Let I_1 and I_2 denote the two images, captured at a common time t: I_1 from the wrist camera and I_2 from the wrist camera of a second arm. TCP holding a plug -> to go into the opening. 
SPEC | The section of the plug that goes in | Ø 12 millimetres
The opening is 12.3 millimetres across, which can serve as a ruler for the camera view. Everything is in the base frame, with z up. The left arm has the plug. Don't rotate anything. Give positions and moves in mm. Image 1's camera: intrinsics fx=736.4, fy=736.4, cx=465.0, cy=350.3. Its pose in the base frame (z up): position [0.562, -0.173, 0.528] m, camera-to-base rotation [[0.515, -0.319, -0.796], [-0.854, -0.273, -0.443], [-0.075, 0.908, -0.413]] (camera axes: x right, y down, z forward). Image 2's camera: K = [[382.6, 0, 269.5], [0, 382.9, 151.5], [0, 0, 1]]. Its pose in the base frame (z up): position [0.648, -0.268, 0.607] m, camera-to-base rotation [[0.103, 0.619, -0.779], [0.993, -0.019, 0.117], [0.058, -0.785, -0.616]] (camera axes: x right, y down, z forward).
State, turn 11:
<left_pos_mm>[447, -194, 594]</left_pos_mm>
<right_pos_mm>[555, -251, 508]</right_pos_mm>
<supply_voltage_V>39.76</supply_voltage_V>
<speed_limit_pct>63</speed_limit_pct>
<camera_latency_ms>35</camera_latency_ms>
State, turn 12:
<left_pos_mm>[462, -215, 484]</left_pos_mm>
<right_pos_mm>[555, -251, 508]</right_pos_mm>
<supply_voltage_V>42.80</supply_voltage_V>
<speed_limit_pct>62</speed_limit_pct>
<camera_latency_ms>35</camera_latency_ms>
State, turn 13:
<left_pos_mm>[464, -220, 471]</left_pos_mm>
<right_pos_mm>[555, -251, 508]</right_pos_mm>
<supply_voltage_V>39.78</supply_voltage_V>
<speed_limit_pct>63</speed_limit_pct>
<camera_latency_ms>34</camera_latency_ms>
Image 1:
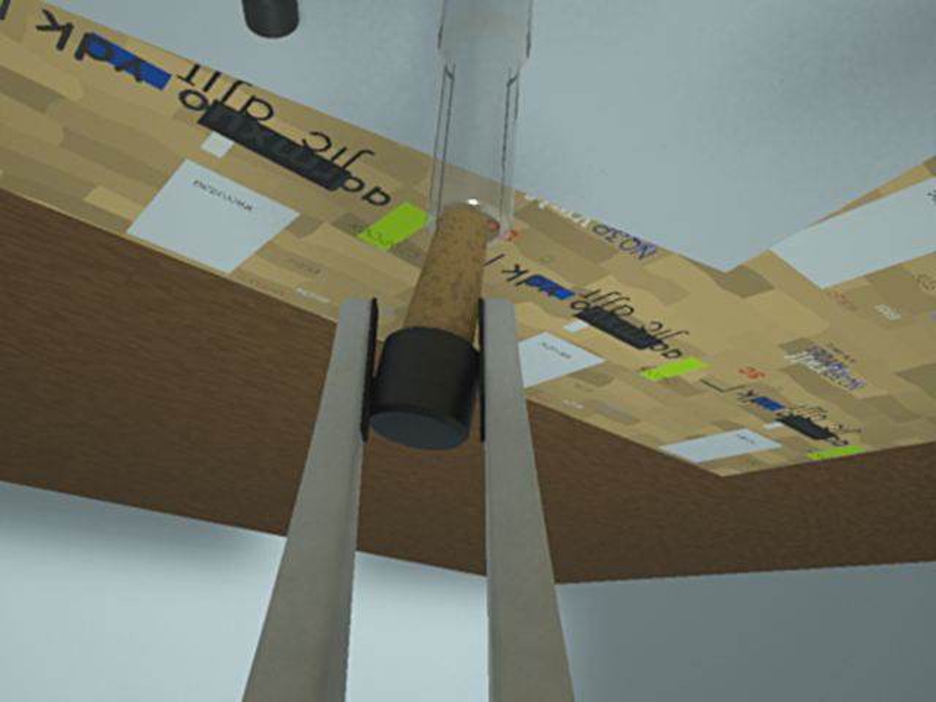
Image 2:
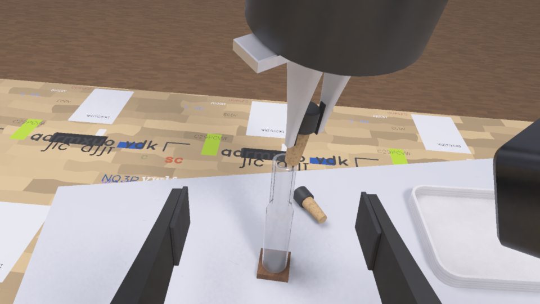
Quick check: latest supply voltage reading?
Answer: 39.78 V
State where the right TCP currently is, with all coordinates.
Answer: [555, -251, 508]
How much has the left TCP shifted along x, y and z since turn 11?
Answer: [17, -26, -123]
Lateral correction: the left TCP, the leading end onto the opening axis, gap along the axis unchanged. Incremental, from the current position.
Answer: [-5, -3, 0]
